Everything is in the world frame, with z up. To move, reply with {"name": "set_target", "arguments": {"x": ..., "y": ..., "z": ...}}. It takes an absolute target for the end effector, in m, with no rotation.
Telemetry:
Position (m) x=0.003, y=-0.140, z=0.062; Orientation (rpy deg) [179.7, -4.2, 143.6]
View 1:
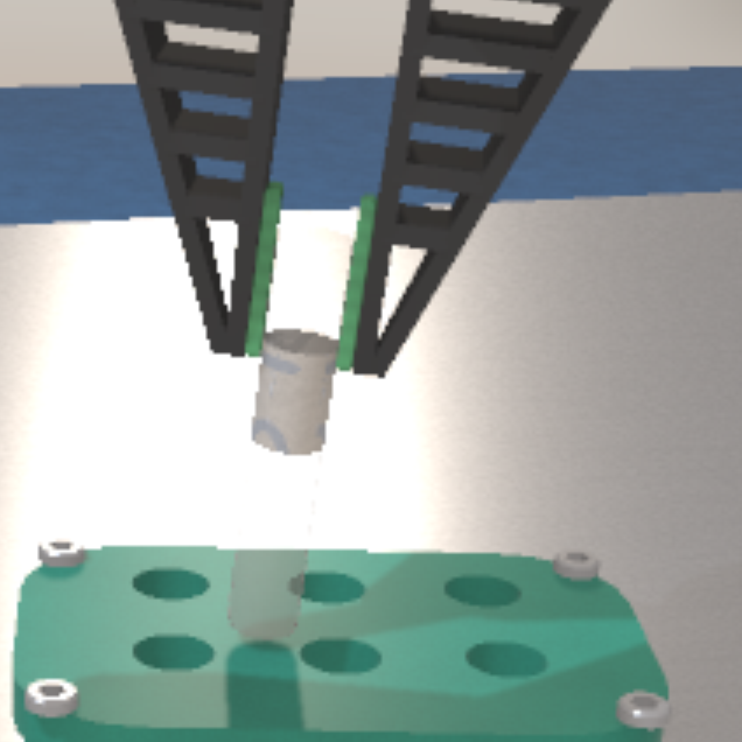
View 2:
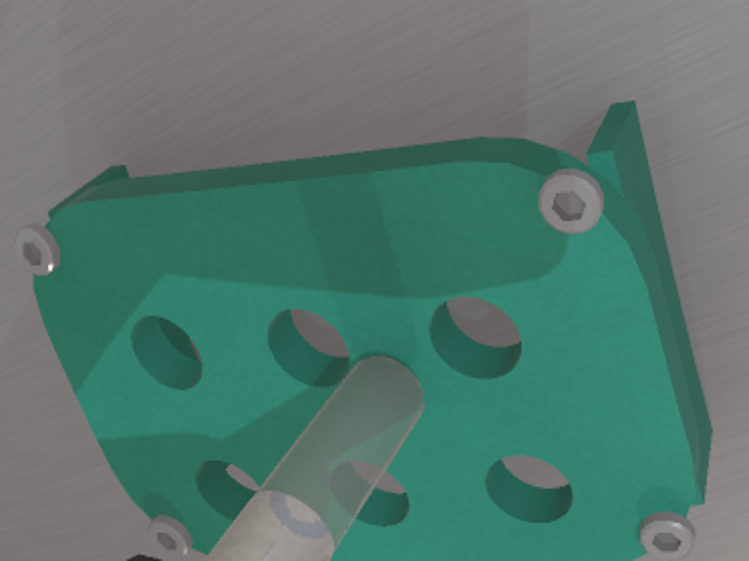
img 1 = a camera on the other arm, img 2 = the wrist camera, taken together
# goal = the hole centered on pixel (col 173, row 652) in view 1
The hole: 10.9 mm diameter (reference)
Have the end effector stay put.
{"name": "set_target", "arguments": {"x": 0.003, "y": -0.140, "z": 0.062}}
